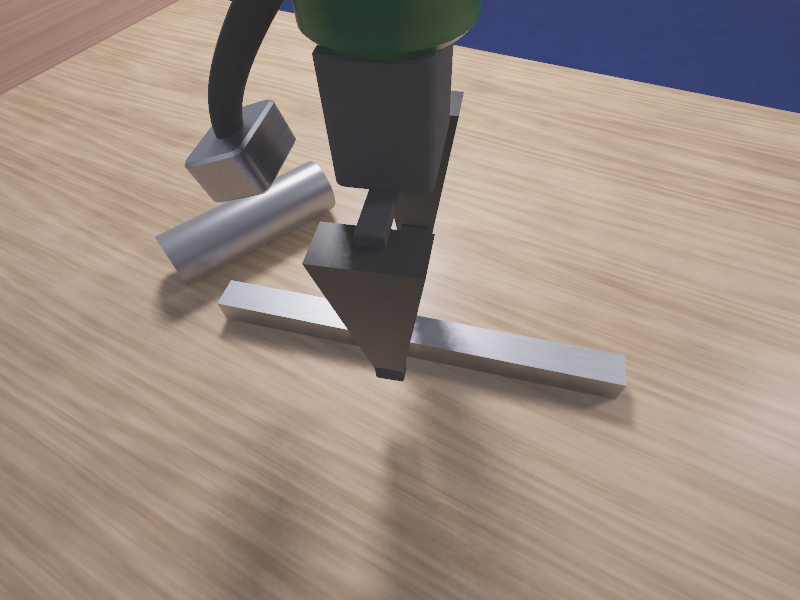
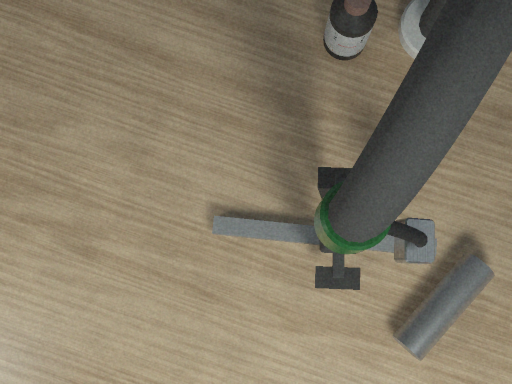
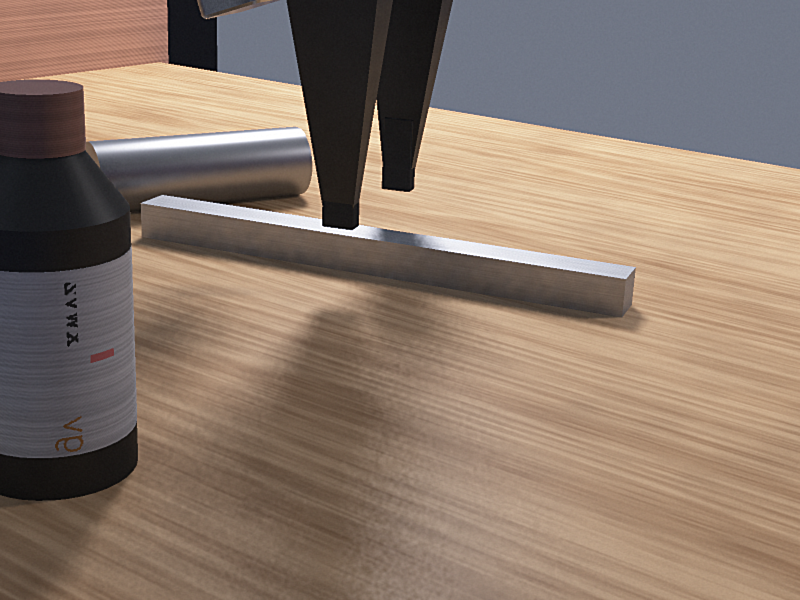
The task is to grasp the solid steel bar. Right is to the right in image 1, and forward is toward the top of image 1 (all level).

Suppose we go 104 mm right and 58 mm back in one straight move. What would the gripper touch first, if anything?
Nothing
